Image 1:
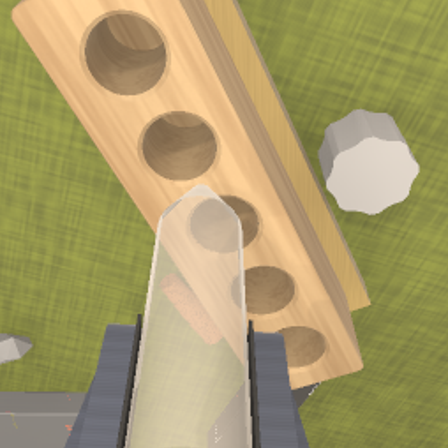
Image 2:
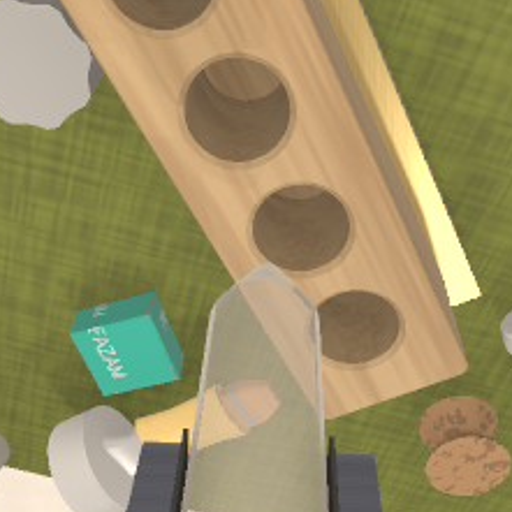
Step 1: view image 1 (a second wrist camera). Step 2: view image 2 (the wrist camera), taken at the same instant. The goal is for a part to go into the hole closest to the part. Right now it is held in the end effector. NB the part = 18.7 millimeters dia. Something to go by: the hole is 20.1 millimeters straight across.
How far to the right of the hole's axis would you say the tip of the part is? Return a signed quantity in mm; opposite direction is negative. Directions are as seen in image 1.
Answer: 6.6

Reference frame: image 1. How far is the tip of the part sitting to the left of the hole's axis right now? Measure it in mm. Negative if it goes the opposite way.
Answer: -6.6

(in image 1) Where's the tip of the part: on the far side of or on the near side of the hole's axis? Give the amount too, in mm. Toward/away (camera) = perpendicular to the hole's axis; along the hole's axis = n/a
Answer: 1.0 mm to the far side

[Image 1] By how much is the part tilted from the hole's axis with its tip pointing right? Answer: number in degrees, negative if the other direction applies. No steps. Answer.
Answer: 0
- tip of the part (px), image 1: [201, 192]
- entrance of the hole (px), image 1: [179, 150]
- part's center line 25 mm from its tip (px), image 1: [198, 254]
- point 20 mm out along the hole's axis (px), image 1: [174, 189]
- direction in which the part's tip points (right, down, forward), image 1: [0.07, -0.61, 0.79]
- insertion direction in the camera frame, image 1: [0.07, -0.61, 0.79]
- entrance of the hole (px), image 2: [300, 232]
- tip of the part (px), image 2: [266, 274]
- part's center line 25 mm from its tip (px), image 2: [262, 355]
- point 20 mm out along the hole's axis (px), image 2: [301, 284]
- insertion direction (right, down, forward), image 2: [0.07, -0.61, 0.79]
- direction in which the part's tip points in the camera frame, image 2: [0.07, -0.61, 0.79]
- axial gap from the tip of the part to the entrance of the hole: 18.8 mm
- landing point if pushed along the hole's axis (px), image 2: [269, 225]
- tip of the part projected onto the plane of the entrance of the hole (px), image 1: [203, 155]

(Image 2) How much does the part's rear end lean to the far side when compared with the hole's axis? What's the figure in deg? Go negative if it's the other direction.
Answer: 0
